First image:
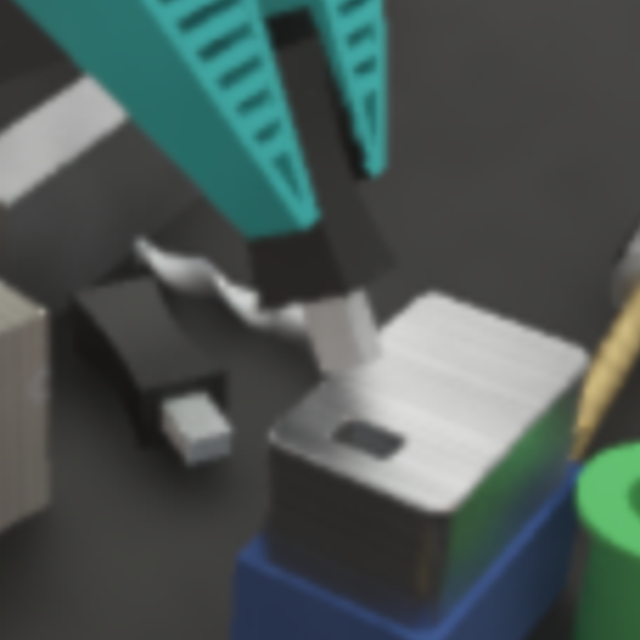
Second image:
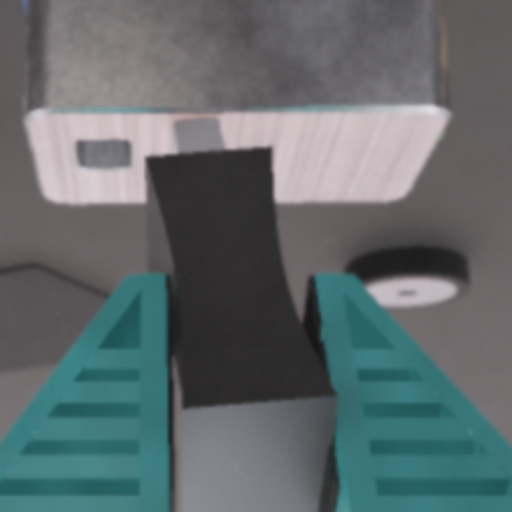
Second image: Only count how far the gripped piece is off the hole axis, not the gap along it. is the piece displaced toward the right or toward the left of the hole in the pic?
toward the right

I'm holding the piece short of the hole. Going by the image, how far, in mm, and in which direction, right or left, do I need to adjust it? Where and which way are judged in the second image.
11.7 mm, left

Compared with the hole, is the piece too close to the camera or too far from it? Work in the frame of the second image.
Too close

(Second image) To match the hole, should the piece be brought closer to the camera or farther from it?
Farther

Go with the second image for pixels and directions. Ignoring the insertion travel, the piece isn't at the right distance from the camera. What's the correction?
Move it farther from the camera.

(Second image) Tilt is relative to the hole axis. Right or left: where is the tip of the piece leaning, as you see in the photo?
left

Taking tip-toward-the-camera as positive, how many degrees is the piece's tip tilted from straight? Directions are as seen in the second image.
-30.4 degrees
